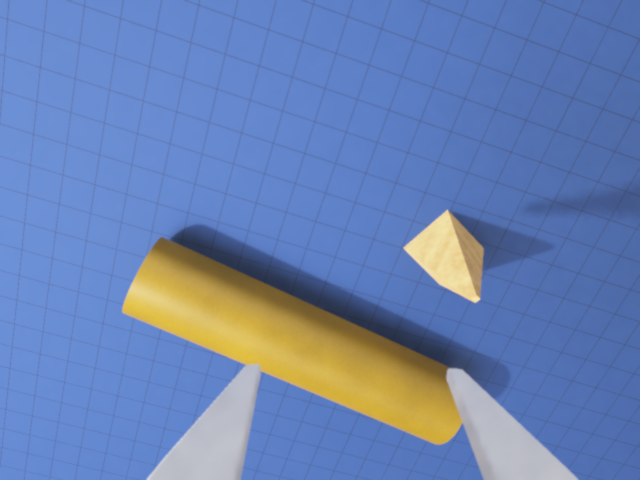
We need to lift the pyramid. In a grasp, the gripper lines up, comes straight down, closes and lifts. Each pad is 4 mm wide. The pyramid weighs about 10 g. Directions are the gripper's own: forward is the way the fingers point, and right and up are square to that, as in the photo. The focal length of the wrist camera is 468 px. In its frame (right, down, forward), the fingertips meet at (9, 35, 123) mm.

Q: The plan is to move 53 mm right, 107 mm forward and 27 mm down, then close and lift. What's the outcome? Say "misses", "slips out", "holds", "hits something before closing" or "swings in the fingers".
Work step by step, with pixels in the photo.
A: Open fingertips: (394, 284) and (493, 286)
Their height above the table: 14 mm
Way in: clear.
The fingers overlap it by 9 mm from their tips.
They meet a corner or a slope.
That's too steep for friction to hold.
Answer: slips out

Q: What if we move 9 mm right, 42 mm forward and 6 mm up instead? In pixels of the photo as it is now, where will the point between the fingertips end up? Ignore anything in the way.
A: (373, 280)

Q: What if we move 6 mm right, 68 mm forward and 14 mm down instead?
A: (356, 295)

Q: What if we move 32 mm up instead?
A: (360, 258)

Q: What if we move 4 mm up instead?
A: (354, 359)
